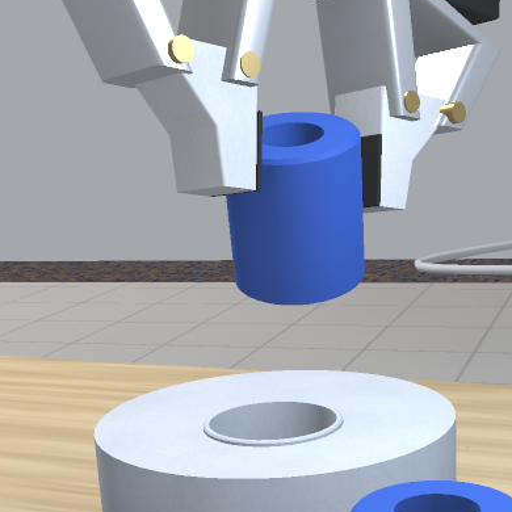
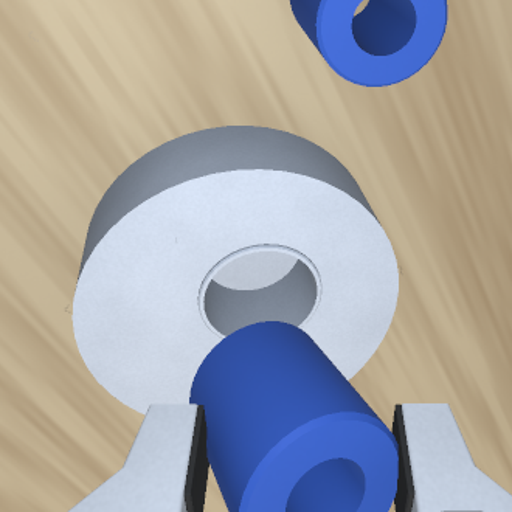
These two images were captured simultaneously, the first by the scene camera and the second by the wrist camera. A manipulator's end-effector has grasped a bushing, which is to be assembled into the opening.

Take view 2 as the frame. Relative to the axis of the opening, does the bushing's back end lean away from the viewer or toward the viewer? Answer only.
Toward
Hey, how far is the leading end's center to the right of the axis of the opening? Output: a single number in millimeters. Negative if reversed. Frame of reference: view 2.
-4.2
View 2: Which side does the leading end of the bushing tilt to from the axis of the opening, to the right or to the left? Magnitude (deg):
Left, 14 deg
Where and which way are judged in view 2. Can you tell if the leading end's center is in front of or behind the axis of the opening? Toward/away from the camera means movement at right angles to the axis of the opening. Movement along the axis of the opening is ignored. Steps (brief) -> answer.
View 2: leading end at [258, 386], opening at [261, 298]
View 1: leading end at [299, 273], opening at [272, 419]
Let g be the gap along the axis, d the offset away from view 2's camera, and s the offset to the right in view 2
s ≈ -4.2 mm
In view 2 it looks 16.3 mm out along the axis: 0.65 g + 0.76 d + 0.02 s = 16.3
In view 1 it looks 30.6 mm out along the axis: 0.96 g + 0.2 d - 0.21 s = 30.6
Solving: g = 32.2 mm, d = -6.0 mm
Answer: In front
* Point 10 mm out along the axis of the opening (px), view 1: [270, 376]
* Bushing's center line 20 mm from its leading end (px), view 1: [293, 184]
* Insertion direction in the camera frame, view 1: [0.06, 0.96, 0.28]
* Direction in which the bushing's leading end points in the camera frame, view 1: [0.08, 0.83, 0.56]
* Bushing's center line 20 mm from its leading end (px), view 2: [299, 453]
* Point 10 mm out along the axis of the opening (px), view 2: [267, 326]
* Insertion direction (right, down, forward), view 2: [-0.20, -0.43, 0.88]
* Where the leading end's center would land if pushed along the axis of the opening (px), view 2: [240, 282]
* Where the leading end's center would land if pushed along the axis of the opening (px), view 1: [306, 419]
